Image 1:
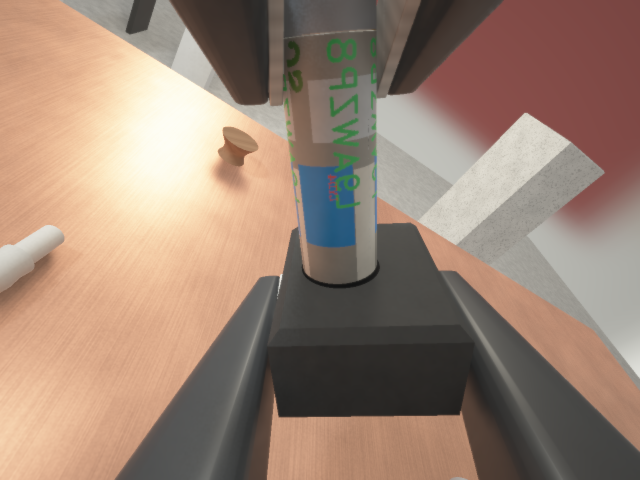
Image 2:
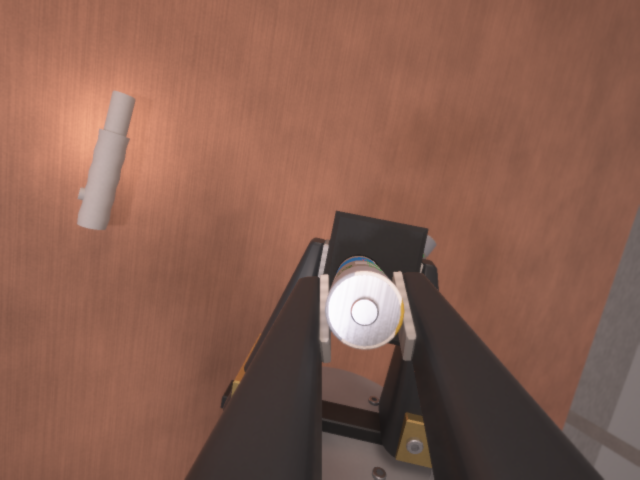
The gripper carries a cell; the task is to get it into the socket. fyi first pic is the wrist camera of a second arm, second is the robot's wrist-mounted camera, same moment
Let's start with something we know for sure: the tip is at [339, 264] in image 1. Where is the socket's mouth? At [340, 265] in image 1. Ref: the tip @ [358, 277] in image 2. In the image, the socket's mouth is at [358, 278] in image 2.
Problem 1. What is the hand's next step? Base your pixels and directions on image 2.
It's lined up and straight, so push it straight in.
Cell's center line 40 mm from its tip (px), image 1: [325, 23]
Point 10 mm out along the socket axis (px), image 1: [339, 218]
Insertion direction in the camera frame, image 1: [0.05, 0.88, 0.47]
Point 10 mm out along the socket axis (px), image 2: [360, 282]
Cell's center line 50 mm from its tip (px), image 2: [364, 310]
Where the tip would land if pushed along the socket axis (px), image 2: [358, 277]
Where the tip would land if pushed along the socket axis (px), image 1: [339, 265]

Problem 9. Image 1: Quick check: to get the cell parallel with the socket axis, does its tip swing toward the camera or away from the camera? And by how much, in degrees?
0 degrees
